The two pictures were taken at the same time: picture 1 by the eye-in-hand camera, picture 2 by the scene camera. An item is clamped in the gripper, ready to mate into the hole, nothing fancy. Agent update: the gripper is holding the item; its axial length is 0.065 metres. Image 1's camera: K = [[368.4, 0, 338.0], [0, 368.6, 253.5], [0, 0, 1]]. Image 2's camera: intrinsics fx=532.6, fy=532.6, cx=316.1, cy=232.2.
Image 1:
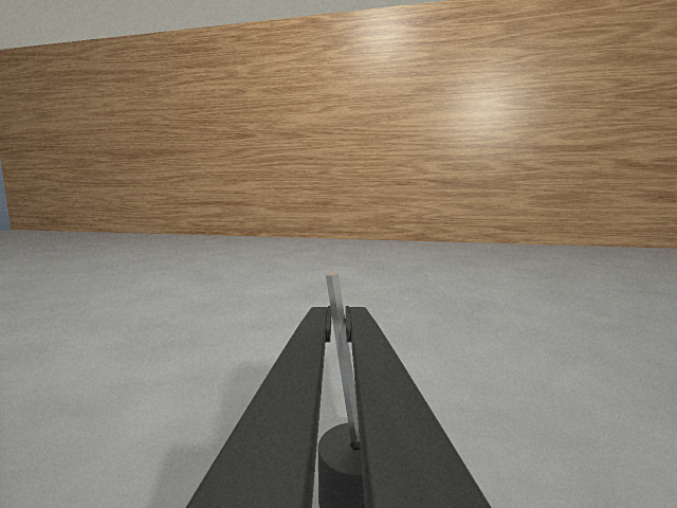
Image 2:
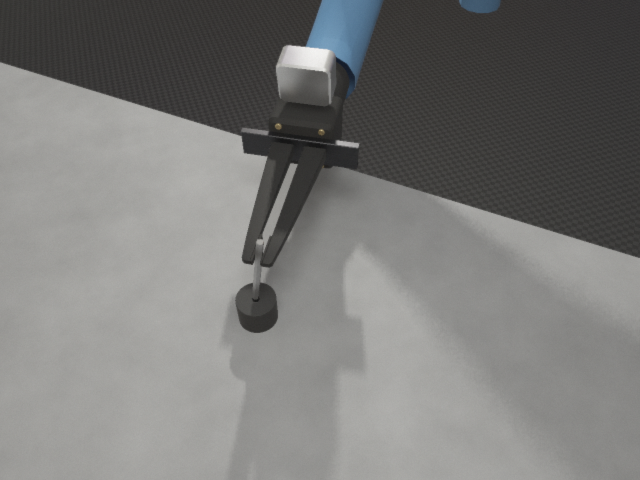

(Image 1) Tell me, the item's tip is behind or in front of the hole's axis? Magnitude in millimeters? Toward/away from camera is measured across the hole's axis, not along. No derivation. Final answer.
0.0 mm
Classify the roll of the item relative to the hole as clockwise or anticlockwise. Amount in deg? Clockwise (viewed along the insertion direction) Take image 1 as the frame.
20° anticlockwise
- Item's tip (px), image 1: (356, 438)
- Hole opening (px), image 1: (356, 444)
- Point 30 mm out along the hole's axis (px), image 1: (357, 371)
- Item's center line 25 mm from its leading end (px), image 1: (347, 377)
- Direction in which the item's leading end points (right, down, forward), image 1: [0.14, 0.98, 0.15]
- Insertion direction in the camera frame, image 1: [0.00, 0.99, 0.16]
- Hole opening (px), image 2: (255, 299)
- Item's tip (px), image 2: (255, 297)
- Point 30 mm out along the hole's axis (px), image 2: (251, 274)
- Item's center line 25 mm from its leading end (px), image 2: (257, 277)
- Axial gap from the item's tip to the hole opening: 2.6 mm
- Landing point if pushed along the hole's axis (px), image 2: (255, 299)
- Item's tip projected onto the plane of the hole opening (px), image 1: (356, 444)
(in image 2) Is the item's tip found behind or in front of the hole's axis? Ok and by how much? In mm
0.0 mm
